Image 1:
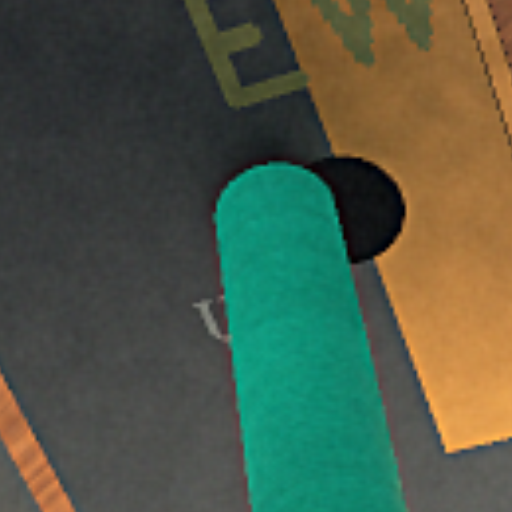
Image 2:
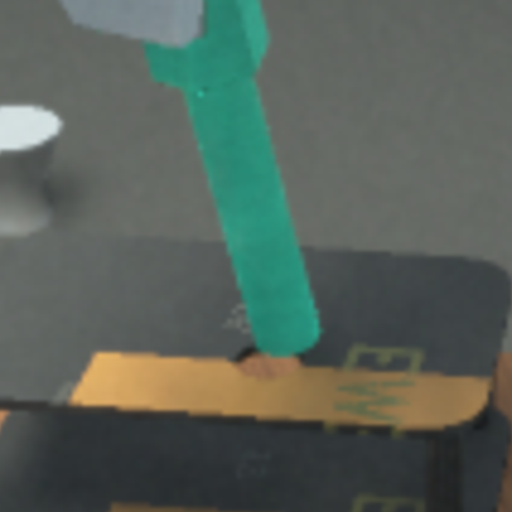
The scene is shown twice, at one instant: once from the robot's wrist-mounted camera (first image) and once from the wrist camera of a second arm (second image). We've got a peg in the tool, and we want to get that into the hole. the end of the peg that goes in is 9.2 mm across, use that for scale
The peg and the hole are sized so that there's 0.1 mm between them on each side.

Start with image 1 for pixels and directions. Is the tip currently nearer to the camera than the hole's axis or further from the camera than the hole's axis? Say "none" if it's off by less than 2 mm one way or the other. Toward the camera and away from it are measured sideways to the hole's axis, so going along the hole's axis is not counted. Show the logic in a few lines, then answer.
Image 1: tip at [275, 215], hole at [343, 210]
Image 2: tip at [288, 336], hole at [268, 360]
Let g be the gap along the axis, d the offset away from image 1's camera, and s the offset to the right in image 1
s ≈ -5.1 mm
In image 1 it looks 0.9 mm out along the axis: 0.44 g + 0.9 d + 0.04 s = 0.9
In image 2 it looks 3.2 mm out along the axis: 0.84 g + 0.36 d - 0.4 s = 3.2
Solving: g = 1.1 mm, d = 0.7 mm
Final answer: none

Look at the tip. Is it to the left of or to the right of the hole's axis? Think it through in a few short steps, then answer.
Tip at [275, 215], hole at [343, 210]
Gap along the axis ≈ 1.0 mm
Pushed straight in, it lands at [276, 209]
Its miss has a component of 66.9 px to the left
Scale that way ≈ 13.09 px/mm
Offset = 66.9 / 13.09 = 5.1 mm
Final answer: left

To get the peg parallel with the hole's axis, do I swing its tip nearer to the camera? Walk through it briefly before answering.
Tip at [275, 215]
30 mm back along its center line: [320, 466]
If it were straight, that would be at [235, 432]
The difference has a component of 27.6 px further from the camera
At about 13.4 px/mm, that's 27.6 / 13.4 = 2.1 mm
Its rear end leans asin(2.1 / 30) = 4° that way, so its tip points nearer to the camera
Final answer: no

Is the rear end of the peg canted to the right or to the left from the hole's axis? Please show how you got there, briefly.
Tip at [275, 215]
30 mm back along its center line: [320, 466]
If it were straight, that would be at [235, 432]
The difference has a component of 89.5 px to the right
At about 16.35 px/mm, that's 89.5 / 16.35 = 5.5 mm
Its rear end leans asin(5.5 / 30) = 11° that way, so its tip points to the left
Final answer: right

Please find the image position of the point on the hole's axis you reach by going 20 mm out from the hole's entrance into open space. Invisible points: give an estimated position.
[330, 342]

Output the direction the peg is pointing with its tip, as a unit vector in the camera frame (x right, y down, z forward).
[-0.09, -0.73, 0.67]

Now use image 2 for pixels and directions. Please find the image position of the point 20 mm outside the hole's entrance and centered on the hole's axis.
[261, 233]

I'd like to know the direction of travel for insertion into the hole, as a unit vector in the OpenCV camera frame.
[-0.03, 0.88, 0.47]

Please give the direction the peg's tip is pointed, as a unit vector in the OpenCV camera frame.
[0.13, 0.81, 0.57]

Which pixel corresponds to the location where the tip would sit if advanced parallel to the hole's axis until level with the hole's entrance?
[288, 342]
